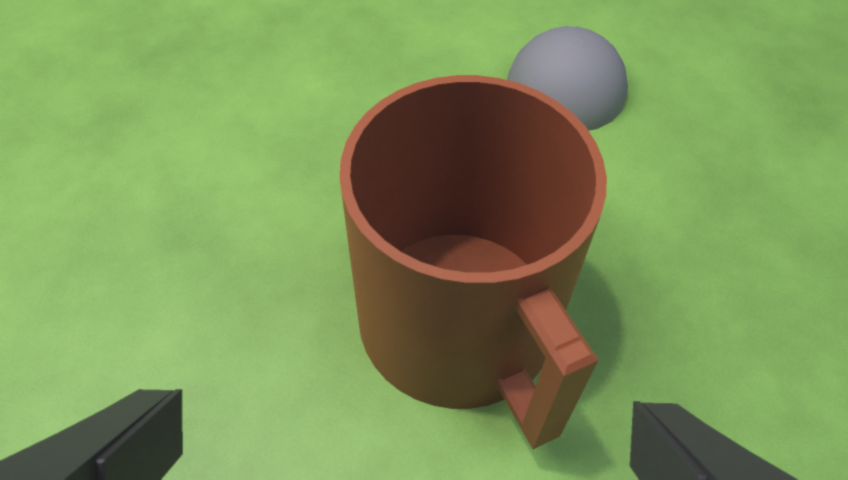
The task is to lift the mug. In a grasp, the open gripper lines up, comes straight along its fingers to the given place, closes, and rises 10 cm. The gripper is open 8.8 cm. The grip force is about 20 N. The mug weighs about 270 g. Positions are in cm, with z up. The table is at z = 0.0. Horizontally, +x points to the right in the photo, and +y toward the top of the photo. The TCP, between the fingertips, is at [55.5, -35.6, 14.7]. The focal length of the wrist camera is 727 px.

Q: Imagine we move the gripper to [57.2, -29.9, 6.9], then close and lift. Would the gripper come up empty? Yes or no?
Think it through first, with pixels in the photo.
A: Open fingertips: [331, 335] and [597, 342]
Their height above the table: 6.9 cm
Way in: clear.
The fingers overlap it by 2.7 cm from their tips.
Width at the pads: 1.3 cm
Once gripped, the pads press on it head-on.
Weight: about 270 g
Center of mass: [469, 274]
The pads can hold that.
Answer: No

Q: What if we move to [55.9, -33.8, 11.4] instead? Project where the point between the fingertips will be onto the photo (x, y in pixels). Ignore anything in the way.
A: [426, 401]

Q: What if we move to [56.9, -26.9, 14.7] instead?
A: [466, 104]

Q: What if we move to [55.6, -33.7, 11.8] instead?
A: [414, 390]

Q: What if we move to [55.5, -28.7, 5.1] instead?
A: [411, 332]

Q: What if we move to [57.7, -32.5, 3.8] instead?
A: [475, 449]

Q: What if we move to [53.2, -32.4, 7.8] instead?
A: [333, 402]

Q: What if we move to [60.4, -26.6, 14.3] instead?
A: [591, 109]
